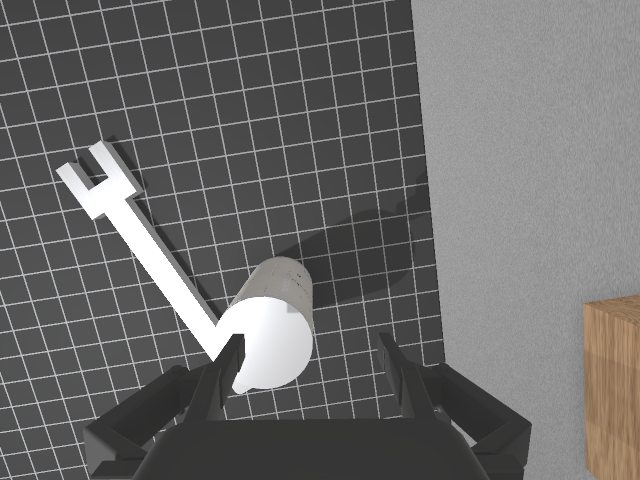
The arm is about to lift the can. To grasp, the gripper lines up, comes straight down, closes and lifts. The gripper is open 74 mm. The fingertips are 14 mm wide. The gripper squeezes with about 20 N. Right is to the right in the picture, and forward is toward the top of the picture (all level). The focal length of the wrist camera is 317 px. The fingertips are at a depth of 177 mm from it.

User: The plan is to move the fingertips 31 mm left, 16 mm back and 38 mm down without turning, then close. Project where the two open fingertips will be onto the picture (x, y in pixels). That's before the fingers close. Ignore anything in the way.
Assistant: [212, 339] and [320, 339]

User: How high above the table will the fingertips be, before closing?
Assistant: 117 mm

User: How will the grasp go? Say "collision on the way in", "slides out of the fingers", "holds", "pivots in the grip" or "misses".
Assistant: holds

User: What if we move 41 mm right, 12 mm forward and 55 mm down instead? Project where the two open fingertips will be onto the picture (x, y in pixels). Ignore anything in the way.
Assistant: [316, 292] and [418, 292]

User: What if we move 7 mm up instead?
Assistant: [242, 351] and [380, 350]

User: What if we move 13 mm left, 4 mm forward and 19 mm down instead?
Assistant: [230, 324] and [350, 324]

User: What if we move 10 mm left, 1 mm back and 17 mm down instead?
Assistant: [234, 333] and [355, 333]

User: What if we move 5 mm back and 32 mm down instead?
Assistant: [255, 329] and [367, 328]

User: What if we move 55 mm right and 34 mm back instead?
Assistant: [343, 399] and [470, 397]

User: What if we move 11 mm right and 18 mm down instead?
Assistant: [269, 330] and [389, 329]

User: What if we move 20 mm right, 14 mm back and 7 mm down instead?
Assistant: [283, 362] and [409, 361]
